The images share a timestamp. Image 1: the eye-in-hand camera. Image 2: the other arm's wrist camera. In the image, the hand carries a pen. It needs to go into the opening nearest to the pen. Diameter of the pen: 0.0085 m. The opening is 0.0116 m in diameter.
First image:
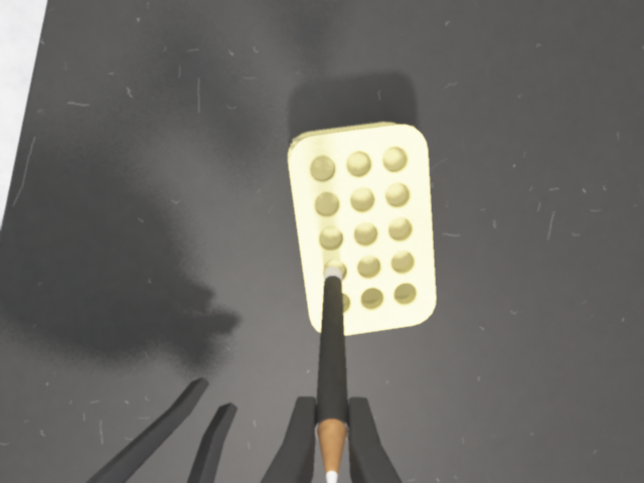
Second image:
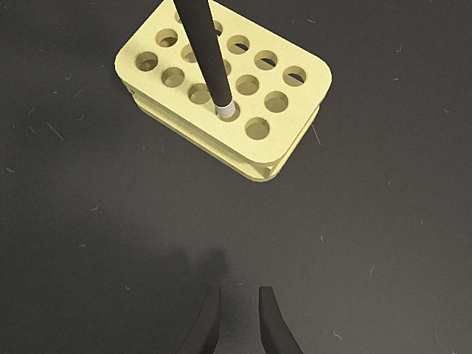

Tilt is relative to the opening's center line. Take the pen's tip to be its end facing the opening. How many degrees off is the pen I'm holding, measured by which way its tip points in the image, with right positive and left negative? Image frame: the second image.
5°

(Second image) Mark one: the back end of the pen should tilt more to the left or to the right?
right

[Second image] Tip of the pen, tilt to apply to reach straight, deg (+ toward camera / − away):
4°

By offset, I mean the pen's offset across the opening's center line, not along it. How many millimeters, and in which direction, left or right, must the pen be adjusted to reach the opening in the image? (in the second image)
0.8 mm, right

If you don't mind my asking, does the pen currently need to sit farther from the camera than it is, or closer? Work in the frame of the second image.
farther

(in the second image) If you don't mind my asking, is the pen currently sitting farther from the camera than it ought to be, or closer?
closer

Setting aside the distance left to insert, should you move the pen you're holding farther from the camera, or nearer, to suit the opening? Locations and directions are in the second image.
Farther
